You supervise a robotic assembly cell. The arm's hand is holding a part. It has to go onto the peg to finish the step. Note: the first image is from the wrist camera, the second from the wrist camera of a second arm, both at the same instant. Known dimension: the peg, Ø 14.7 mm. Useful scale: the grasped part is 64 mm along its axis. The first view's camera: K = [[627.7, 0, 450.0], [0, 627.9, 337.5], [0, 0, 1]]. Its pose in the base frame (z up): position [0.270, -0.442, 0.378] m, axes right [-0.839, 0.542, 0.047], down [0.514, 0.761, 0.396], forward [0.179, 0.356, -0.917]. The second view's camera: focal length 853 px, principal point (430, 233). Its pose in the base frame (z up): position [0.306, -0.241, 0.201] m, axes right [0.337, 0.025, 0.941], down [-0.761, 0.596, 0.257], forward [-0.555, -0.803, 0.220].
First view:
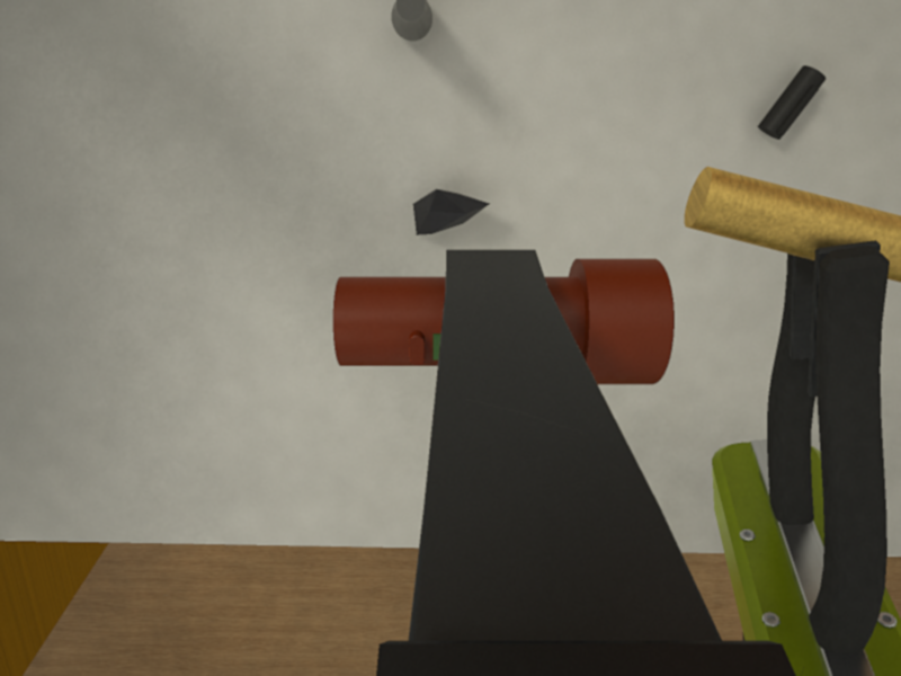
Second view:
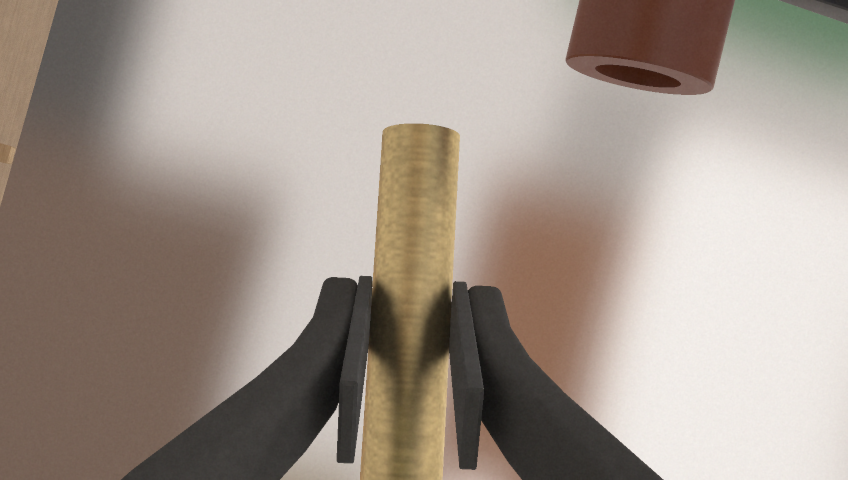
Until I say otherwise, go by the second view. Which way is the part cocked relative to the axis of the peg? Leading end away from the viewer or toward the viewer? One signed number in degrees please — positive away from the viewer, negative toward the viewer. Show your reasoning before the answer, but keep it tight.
Leading end at (637, 76)
10 mm back along its center line: (651, 20)
If it were straight, that would be at (638, 22)
The difference has a component of 4.2 px toward the viewer
At about 2.45 px/mm, that's 4.2 / 2.45 = 1.7 mm
Its rear end leans asin(1.7 / 10) = 10° that way, so its leading end points away from the viewer
Answer: 10

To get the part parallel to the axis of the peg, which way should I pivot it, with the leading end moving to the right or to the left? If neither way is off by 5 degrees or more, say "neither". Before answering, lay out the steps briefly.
Leading end at (637, 76)
10 mm back along its center line: (651, 20)
If it were straight, that would be at (638, 22)
The difference has a component of 11.1 px to the right
At about 5.83 px/mm, that's 11.1 / 5.83 = 1.9 mm
Its rear end leans asin(1.9 / 10) = 11° that way, so its leading end points to the left
Answer: right

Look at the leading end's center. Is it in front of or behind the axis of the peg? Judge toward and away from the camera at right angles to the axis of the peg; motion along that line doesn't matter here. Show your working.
The second view: leading end at (637, 76), peg at (421, 134)
The first view: leading end at (652, 321), peg at (697, 197)
Let g be the gap along the axis, d the offset away from the second view's camera, and s the offset to the right in the second view
s ≈ 38.6 mm
In the second view it looks 12.3 mm out along the axis: 0.96 g - 0.26 d + 0.03 s = 12.3
In the first view it looks 25.7 mm across the axis (down is positive): -0.9 d + 0.43 s = 25.7
Solving: g = 8.9 mm, d = -10.1 mm
Answer: in front
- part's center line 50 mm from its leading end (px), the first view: (408, 321)
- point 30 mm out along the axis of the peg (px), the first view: (575, 166)
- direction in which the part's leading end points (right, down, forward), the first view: [1.00, 0.00, 0.00]
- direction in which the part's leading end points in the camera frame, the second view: [-0.23, 0.97, 0.04]
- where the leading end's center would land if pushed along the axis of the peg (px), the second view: (636, 124)
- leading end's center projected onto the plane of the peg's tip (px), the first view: (693, 332)
